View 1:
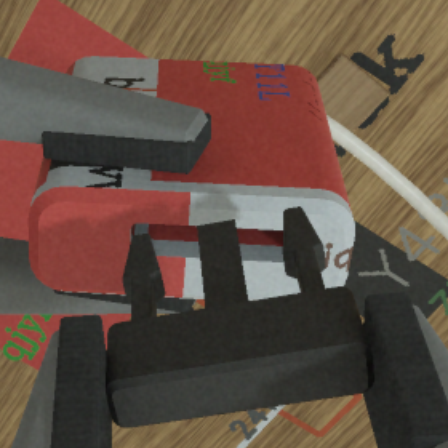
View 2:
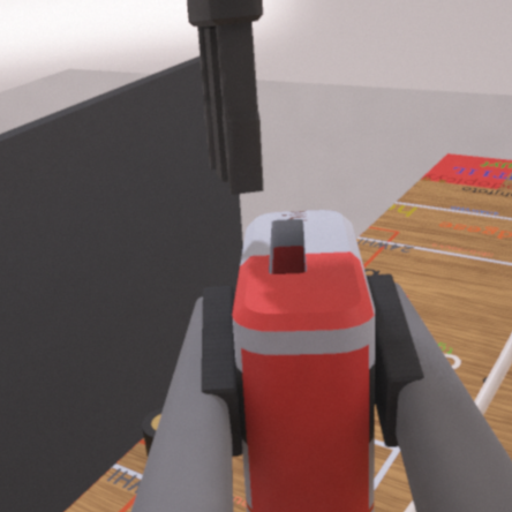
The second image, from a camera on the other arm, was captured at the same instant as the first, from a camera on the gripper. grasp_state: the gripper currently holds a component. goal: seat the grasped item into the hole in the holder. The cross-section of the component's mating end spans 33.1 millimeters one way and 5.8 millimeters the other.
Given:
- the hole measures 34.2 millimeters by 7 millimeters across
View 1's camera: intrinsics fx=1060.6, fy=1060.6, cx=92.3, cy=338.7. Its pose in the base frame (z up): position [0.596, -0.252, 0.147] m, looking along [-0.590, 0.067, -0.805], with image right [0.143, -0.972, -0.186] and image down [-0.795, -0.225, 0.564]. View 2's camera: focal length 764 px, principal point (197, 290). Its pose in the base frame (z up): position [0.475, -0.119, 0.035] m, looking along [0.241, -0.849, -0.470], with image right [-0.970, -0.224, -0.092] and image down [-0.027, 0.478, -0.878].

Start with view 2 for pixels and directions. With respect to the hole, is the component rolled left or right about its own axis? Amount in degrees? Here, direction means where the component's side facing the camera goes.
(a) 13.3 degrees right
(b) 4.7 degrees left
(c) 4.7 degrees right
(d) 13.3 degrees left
a
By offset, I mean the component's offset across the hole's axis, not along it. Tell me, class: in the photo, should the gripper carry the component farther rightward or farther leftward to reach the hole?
It should carry it farther rightward.
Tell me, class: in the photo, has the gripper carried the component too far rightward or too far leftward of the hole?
It has carried it too far leftward.
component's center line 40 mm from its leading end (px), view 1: (236, 370)
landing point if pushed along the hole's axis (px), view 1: (216, 197)
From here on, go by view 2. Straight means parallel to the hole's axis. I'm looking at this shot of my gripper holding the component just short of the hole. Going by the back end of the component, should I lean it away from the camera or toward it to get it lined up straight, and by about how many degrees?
Toward the camera, 2.4°
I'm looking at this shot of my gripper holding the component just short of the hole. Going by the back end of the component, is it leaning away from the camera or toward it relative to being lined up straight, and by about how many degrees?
Away from the camera, 2.4°
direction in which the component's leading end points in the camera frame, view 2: [0.09, 0.94, 0.33]
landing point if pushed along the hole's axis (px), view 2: (239, 248)
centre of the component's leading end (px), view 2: (234, 178)
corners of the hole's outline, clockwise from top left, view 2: (271, 220), (303, 218), (307, 273), (268, 274)
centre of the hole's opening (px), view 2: (287, 243)
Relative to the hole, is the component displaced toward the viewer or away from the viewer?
Toward the viewer
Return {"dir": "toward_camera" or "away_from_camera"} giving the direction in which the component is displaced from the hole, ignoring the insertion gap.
{"dir": "toward_camera"}
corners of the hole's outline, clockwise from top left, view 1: (131, 222), (313, 232), (308, 263), (129, 254)
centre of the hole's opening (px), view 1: (220, 243)
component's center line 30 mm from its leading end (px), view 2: (221, 15)
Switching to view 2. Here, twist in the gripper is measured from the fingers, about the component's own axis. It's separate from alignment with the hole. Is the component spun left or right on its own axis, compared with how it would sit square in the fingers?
right
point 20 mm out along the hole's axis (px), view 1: (222, 300)
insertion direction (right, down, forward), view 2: [0.08, 0.93, 0.37]
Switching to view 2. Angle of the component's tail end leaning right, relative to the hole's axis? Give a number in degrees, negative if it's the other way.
-0.8
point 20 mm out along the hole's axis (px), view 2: (283, 145)
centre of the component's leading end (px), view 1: (218, 235)
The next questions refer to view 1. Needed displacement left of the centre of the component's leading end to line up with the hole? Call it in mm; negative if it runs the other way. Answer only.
0
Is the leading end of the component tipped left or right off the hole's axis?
left
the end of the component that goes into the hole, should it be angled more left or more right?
right
